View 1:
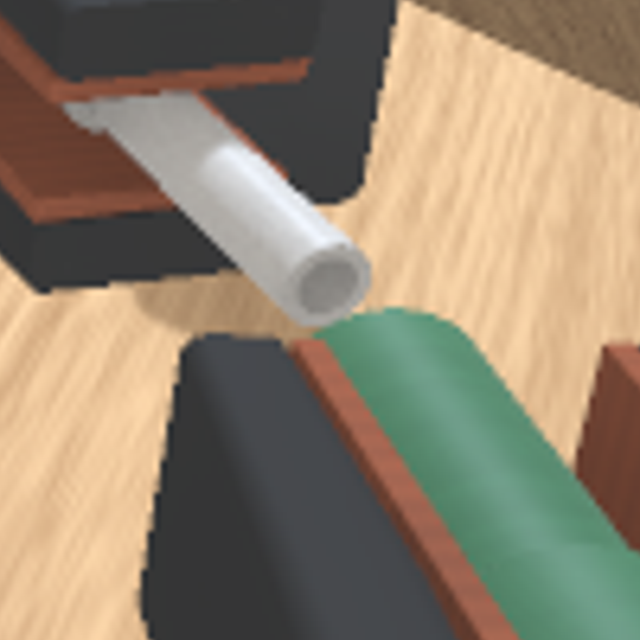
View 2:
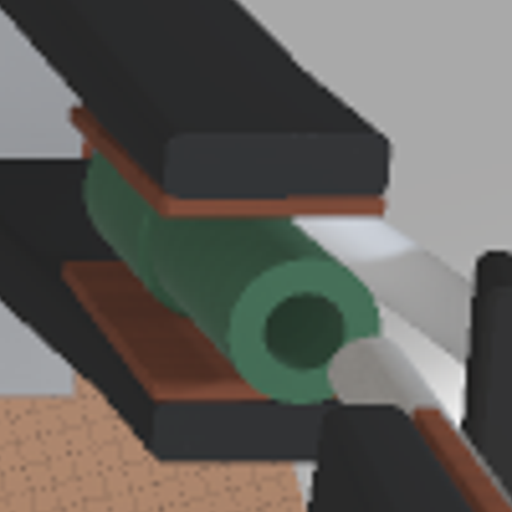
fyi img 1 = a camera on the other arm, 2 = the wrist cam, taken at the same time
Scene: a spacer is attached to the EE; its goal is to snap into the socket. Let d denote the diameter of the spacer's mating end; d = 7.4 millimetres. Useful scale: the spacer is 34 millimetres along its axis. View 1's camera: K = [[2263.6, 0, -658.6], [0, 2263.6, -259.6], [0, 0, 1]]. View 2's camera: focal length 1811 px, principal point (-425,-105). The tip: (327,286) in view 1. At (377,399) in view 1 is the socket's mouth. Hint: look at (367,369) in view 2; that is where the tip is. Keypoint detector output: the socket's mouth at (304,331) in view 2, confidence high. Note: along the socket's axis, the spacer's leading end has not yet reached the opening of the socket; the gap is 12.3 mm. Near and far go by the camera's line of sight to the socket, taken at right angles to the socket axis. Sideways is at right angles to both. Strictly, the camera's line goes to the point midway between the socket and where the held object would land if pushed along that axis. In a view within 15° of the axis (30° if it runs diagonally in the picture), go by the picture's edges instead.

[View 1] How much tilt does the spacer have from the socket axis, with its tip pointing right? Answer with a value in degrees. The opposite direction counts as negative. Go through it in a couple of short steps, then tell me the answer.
Tip at (327,286)
20 mm back along its center line: (187,150)
If it were straight, that would be at (232,147)
The difference has a component of 39.6 px left
At about 12.14 px/mm, that's 39.6 / 12.14 = 3.3 mm
Its back end leans asin(3.3 / 20) = 9° that way, so its tip points right
Answer: 9
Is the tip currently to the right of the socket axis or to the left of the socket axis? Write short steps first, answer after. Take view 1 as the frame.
Tip at (327,286), socket at (377,399)
Gap along the axis ≈ 12.3 mm
Pushed straight in, it lands at (396,387)
Its miss has a component of 23.2 px right
Scale that way ≈ 14.42 px/mm
Offset = 23.2 / 14.42 = 1.6 mm
Answer: right
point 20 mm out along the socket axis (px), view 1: (271,240)
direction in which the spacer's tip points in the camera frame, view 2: [0.01, -0.34, 0.94]
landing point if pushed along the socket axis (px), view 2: (315,320)
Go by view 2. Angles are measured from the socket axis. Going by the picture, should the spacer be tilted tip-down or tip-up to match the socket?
tip-down
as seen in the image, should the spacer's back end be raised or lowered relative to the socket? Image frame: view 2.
it should be raised.
